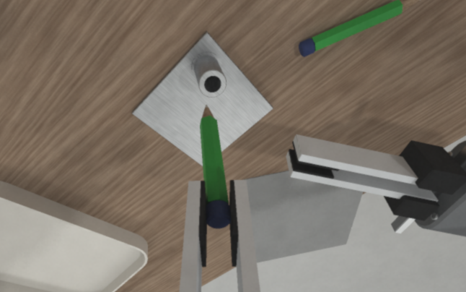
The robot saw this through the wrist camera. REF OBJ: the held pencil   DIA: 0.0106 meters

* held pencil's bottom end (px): [206, 105]
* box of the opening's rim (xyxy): [204, 75, 221, 92]
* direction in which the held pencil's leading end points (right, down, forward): [-0.07, -0.74, 0.67]
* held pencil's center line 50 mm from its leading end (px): [212, 161]
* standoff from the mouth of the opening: 13.6 mm
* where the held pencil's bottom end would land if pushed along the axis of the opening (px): [203, 95]
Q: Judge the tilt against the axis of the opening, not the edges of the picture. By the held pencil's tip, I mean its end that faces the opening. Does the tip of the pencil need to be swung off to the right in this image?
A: No.
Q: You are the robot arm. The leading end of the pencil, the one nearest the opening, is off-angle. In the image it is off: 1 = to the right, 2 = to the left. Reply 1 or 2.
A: 1
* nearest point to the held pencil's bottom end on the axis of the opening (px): [216, 93]
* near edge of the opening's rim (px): [210, 76]
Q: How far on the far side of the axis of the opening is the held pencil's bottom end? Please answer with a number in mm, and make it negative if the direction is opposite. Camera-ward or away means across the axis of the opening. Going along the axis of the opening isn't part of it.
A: 5.2
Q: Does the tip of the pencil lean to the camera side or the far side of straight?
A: It leans to the camera side, by 5°.
